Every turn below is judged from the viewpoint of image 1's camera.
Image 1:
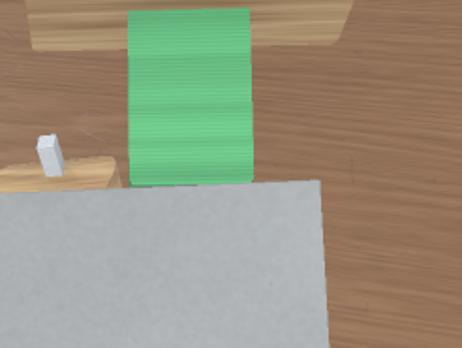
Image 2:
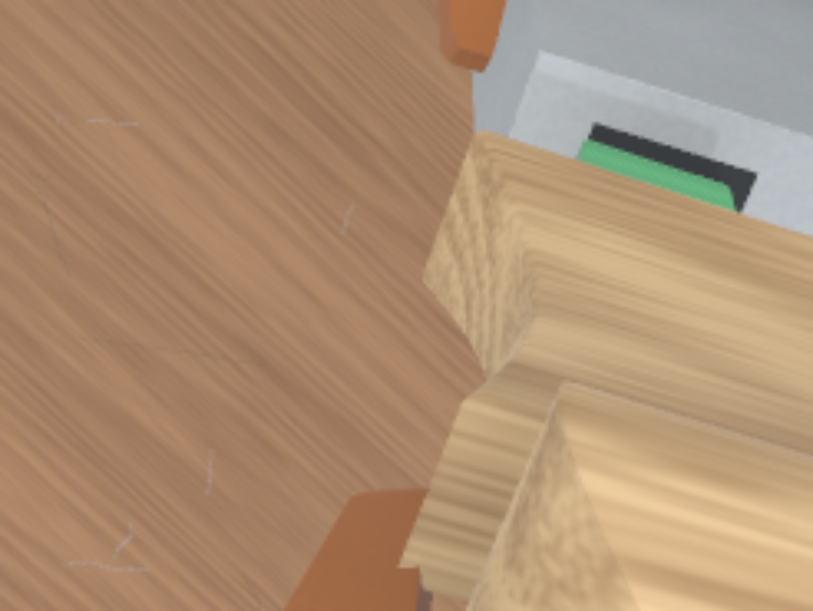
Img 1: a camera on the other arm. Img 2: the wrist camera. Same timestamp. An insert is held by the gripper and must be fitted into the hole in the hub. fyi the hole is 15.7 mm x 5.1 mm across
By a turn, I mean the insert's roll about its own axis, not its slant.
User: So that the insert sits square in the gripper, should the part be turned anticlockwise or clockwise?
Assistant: clockwise
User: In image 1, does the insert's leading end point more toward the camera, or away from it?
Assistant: toward
